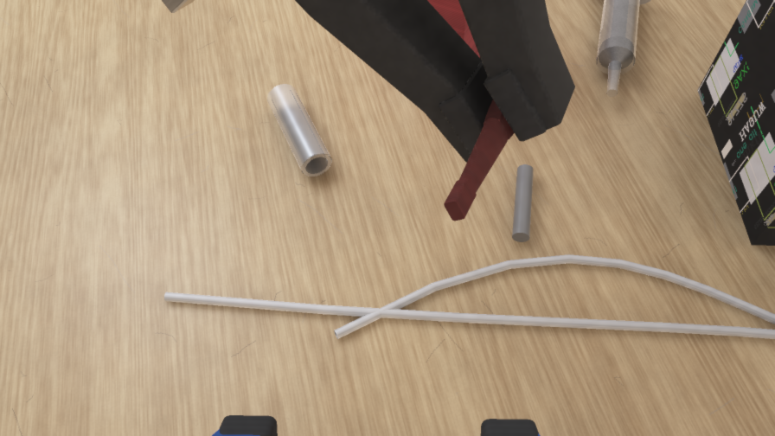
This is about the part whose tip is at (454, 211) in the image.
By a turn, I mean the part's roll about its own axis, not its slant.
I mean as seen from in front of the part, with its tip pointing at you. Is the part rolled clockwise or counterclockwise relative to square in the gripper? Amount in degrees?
7° clockwise

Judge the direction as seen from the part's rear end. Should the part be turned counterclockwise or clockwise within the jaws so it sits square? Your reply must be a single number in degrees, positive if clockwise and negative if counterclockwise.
+7

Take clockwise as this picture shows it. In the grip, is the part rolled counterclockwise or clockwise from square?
Clockwise
